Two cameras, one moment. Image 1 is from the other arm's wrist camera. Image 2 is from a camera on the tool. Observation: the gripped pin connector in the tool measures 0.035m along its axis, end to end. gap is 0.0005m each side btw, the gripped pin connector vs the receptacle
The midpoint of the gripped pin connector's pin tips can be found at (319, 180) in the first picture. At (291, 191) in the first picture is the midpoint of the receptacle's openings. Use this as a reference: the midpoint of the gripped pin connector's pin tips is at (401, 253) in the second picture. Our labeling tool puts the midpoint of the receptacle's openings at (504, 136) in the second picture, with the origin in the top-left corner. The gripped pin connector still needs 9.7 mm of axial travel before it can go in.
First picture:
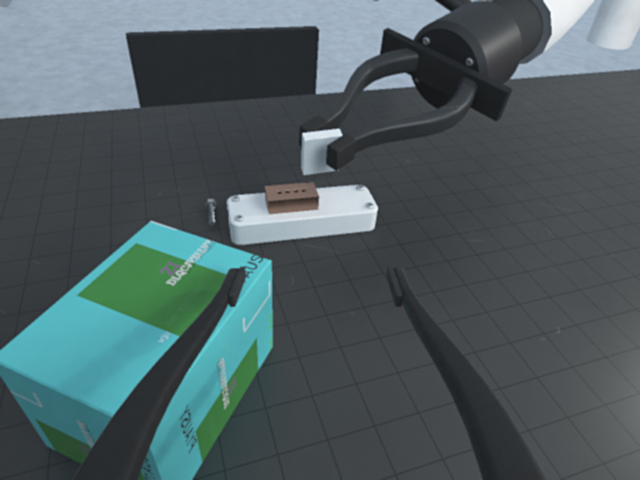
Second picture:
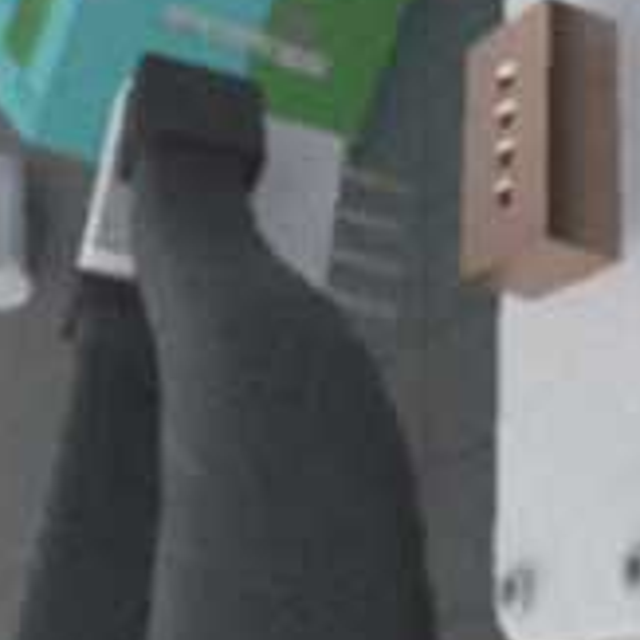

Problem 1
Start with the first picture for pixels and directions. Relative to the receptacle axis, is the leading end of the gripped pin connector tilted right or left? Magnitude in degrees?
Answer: 0.8° right
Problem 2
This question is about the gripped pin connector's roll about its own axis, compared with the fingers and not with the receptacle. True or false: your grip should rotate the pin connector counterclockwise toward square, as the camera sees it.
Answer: True
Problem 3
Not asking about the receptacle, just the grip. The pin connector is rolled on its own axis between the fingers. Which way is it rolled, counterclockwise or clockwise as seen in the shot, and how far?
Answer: Clockwise, 31.4°
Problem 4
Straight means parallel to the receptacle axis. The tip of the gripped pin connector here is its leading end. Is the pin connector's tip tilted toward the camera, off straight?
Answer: No.
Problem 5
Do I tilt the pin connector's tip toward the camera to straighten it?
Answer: Yes.
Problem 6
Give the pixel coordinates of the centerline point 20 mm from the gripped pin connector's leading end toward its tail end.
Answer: (321, 155)
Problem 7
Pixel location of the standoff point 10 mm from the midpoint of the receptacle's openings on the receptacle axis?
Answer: (292, 177)
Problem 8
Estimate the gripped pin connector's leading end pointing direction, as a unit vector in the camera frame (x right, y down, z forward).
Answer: [-0.04, 0.63, 0.78]
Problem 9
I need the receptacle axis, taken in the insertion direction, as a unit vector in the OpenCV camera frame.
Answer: [-0.06, 0.77, 0.64]
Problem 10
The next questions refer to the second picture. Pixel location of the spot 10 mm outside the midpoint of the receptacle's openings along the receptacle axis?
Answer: (431, 111)
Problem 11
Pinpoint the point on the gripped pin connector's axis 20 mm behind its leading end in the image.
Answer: (234, 206)
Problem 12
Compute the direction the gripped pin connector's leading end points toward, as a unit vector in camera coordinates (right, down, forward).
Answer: [0.96, 0.27, 0.10]
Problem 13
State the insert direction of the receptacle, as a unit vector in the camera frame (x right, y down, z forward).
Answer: [0.91, 0.30, 0.29]
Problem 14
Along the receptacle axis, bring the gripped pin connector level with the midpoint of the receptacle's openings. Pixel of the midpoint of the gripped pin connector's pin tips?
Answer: (474, 275)
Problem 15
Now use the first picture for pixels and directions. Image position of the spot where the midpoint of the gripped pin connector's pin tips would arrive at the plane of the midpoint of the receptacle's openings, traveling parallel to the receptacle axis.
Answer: (318, 194)
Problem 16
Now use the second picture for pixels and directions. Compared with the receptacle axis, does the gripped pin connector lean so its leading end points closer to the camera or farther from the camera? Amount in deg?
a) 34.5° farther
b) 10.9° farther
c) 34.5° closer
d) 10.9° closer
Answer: d
